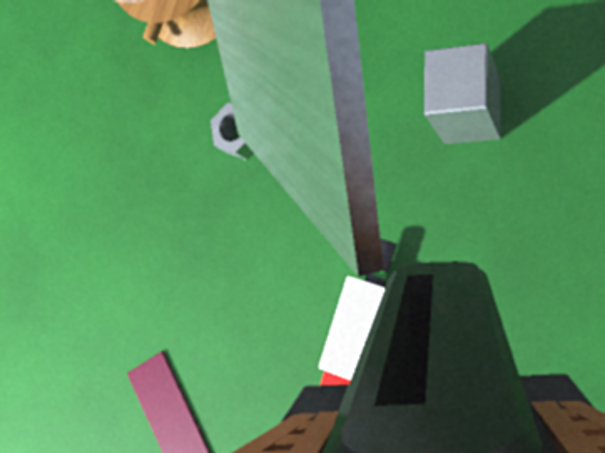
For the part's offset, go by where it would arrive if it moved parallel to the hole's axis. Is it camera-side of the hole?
No.
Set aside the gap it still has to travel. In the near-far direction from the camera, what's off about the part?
It's too far from the camera.
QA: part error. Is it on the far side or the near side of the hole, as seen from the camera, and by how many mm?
Far side, 12 mm
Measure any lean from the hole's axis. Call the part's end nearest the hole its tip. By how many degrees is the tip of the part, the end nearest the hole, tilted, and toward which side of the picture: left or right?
2.5° to the right
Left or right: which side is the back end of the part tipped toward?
Left
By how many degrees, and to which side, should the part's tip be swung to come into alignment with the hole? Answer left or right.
2.5 degrees, left
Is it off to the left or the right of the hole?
left
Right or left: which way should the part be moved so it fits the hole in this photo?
right
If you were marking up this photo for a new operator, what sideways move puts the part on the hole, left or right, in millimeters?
Right, 17 mm
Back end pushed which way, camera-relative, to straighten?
Away from the camera.
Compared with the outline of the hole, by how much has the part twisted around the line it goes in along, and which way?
Anticlockwise, 25.2°.
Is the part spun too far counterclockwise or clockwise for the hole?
Counterclockwise
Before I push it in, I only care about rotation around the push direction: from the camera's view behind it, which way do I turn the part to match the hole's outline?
Clockwise
